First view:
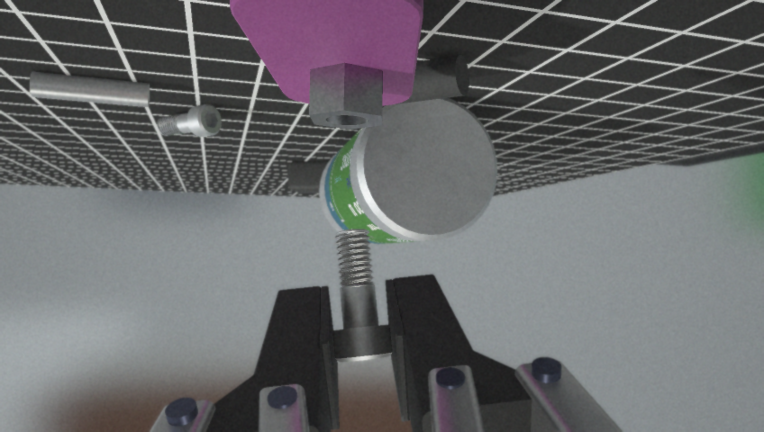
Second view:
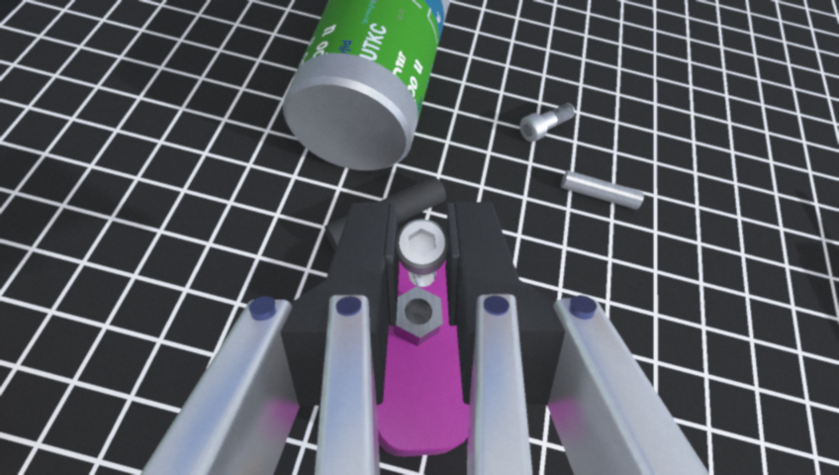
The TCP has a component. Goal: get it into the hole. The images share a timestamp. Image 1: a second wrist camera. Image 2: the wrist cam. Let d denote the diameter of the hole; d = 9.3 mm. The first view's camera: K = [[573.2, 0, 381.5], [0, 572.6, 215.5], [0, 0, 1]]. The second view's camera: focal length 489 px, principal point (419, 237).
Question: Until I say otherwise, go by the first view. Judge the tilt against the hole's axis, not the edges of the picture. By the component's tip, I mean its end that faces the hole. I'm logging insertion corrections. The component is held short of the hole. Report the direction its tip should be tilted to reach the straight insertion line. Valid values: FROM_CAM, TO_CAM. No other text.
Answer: TO_CAM
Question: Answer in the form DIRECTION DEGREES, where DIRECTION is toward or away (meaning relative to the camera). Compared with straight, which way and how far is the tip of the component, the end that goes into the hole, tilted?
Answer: away 8
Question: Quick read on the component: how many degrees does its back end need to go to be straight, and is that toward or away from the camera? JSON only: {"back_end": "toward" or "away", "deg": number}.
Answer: {"back_end": "away", "deg": 8}
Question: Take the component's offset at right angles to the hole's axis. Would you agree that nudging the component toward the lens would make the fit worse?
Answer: No
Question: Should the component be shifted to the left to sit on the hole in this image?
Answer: Yes
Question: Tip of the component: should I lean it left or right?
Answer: Right.
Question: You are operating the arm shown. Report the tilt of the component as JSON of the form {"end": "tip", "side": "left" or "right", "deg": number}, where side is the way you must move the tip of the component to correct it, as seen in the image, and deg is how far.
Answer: {"end": "tip", "side": "right", "deg": 7}
